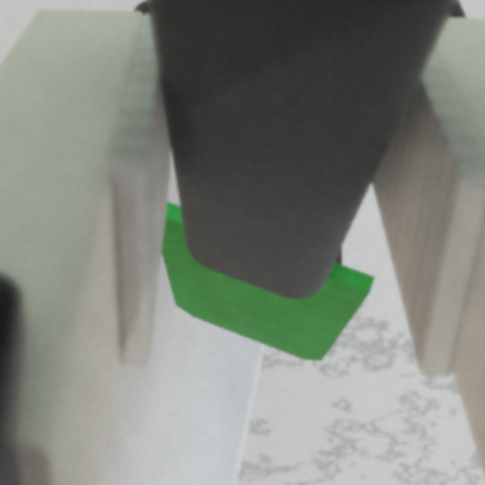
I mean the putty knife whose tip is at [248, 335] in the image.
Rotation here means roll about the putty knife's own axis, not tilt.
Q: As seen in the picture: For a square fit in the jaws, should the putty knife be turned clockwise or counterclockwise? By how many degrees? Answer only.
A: Counterclockwise, 19.3°

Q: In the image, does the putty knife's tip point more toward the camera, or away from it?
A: Away

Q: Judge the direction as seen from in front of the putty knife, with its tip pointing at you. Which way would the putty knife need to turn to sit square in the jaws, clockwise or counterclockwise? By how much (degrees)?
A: Clockwise, 19.3°

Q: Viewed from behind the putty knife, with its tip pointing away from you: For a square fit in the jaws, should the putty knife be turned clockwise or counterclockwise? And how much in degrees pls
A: Counterclockwise, 19.3°

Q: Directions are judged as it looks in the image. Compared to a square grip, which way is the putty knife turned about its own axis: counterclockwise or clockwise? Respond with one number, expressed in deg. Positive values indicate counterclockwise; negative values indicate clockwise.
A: -19.3
